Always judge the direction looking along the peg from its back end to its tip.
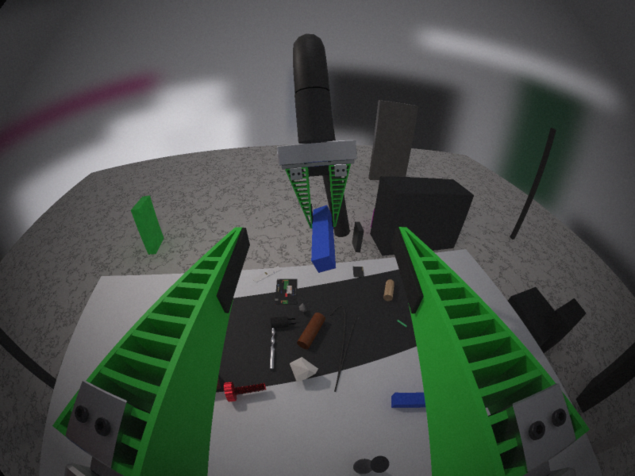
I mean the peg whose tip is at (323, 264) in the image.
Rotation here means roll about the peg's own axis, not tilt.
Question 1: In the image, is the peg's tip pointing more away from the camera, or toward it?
Toward

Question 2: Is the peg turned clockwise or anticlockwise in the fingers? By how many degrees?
Clockwise, 17°
